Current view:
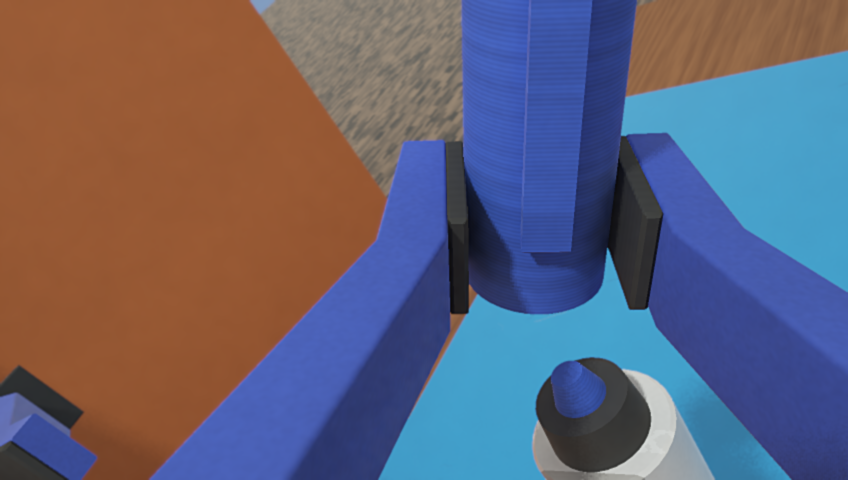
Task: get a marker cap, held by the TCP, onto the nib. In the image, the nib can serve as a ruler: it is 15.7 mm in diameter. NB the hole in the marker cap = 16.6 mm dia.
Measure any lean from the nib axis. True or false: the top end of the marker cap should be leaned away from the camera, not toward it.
True
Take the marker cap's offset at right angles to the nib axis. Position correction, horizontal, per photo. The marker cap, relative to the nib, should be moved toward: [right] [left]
Left
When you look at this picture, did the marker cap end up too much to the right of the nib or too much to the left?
right
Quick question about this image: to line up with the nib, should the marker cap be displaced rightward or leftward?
It should be displaced leftward.
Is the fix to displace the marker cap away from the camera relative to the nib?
No
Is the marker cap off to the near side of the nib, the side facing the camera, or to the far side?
far
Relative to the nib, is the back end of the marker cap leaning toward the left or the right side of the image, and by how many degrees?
Toward the right side, 26 degrees
